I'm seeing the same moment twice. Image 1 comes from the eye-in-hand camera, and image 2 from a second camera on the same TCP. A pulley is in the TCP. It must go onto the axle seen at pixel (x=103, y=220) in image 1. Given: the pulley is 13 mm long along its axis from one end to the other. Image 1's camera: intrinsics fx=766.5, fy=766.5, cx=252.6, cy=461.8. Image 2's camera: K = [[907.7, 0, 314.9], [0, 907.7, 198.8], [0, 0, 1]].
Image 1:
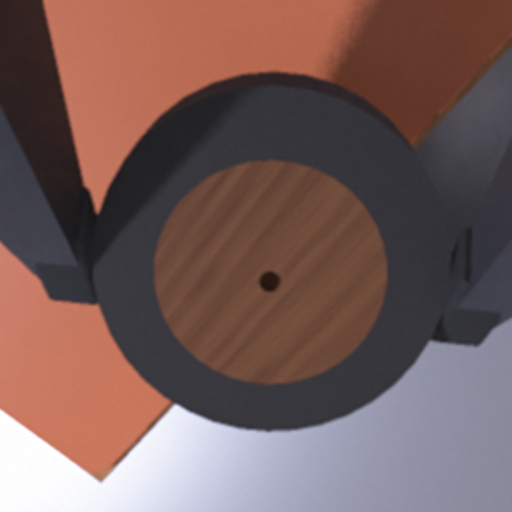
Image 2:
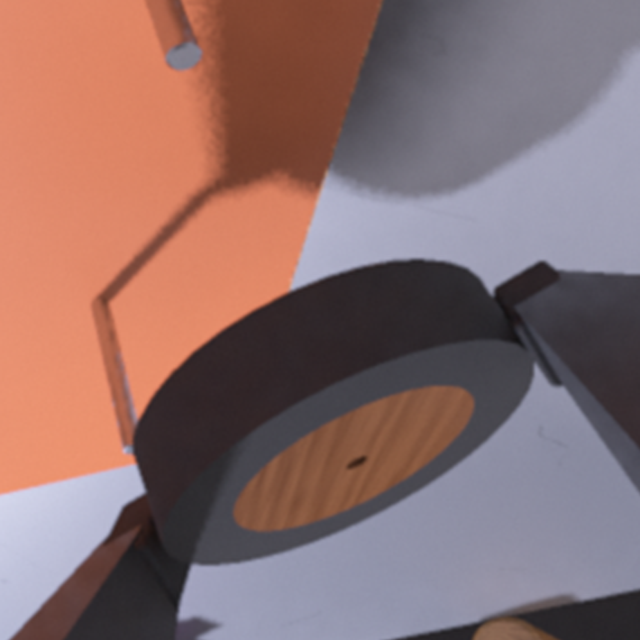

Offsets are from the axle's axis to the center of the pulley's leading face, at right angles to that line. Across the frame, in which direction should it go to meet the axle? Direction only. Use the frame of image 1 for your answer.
left
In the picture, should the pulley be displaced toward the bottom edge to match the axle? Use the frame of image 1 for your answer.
No
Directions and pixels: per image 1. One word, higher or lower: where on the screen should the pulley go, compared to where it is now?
higher
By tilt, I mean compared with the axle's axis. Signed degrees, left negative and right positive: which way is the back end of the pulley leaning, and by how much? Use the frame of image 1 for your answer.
+5°
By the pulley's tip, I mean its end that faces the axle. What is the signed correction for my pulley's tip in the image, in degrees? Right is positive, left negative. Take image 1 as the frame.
5°
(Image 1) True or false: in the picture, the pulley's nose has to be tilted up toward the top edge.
False
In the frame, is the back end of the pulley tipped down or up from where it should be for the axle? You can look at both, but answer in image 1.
down
